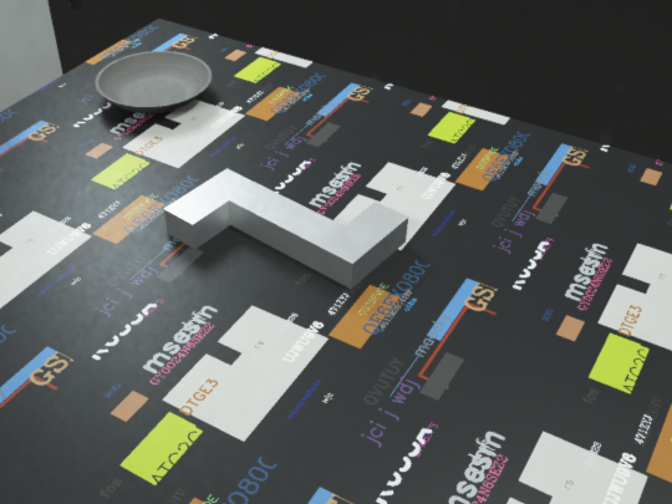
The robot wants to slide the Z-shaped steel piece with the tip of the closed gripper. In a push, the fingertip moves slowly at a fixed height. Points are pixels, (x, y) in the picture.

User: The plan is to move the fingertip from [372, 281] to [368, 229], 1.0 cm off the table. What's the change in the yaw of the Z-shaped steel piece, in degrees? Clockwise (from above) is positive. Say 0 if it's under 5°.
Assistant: -21
